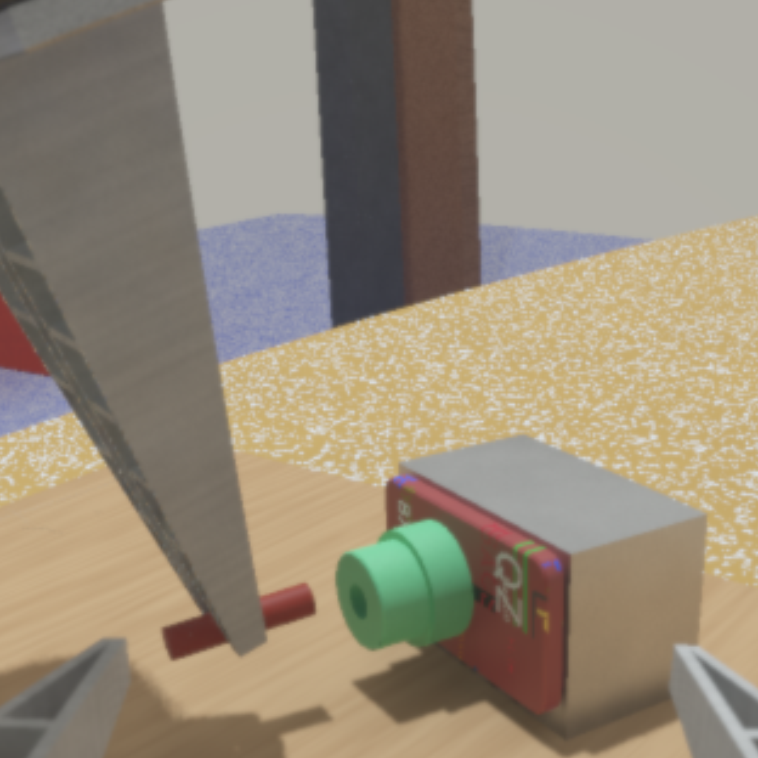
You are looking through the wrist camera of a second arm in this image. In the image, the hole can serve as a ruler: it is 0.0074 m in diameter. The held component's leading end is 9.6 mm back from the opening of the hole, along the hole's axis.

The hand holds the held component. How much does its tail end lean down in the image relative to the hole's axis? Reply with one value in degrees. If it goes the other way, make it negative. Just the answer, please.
2

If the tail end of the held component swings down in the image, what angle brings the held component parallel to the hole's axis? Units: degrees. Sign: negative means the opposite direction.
-2

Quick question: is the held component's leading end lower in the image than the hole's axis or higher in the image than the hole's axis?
Higher

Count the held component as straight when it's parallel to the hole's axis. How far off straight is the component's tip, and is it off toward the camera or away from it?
5°, toward the camera

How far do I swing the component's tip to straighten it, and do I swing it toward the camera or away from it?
5°, away from the camera
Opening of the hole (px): [358, 601]
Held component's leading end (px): [309, 598]
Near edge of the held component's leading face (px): [314, 597]
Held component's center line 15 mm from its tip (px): [238, 621]
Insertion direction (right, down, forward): [0.86, -0.26, 0.43]
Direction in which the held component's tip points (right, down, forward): [0.89, -0.29, 0.35]
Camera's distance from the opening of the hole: 23.4 cm
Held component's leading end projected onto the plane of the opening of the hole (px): [352, 586]
